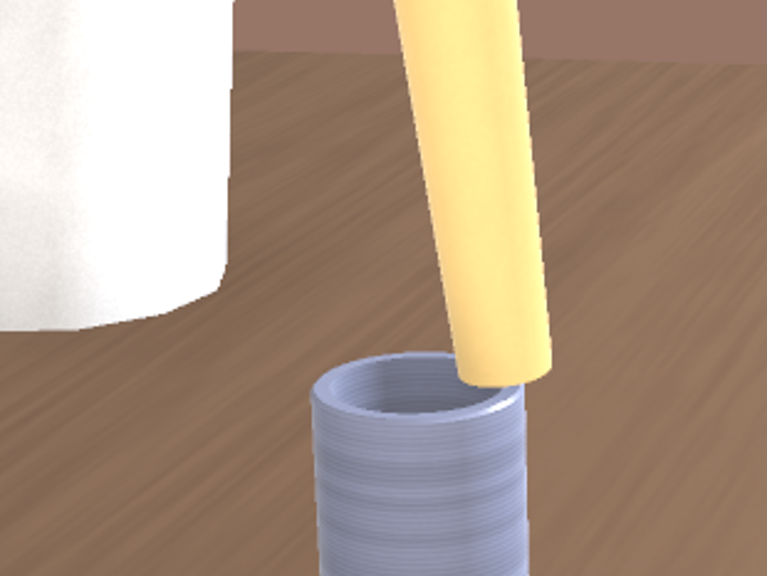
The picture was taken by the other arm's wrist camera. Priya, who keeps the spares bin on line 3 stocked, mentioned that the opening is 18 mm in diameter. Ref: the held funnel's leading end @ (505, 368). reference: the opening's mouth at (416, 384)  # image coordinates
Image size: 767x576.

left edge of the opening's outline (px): (329, 386)
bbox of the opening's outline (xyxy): [329, 357, 504, 413]
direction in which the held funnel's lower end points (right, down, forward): [0.16, 0.93, 0.32]
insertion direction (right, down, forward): [0.05, 0.96, 0.28]
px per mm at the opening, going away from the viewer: 3.1

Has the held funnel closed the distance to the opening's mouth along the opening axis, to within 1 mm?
yes
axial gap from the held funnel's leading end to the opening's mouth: 1 mm
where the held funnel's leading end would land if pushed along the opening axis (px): (505, 375)
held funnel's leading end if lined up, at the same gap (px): (416, 377)

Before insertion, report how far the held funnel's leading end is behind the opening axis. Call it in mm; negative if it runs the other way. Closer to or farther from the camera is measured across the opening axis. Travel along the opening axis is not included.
2

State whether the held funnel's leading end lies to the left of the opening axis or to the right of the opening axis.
right

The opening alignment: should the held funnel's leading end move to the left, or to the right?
left

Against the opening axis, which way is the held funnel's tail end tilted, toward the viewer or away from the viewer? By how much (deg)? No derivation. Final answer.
toward, 3°

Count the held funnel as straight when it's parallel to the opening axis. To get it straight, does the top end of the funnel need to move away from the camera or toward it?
Away

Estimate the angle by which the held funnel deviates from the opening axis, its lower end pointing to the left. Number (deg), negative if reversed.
-6
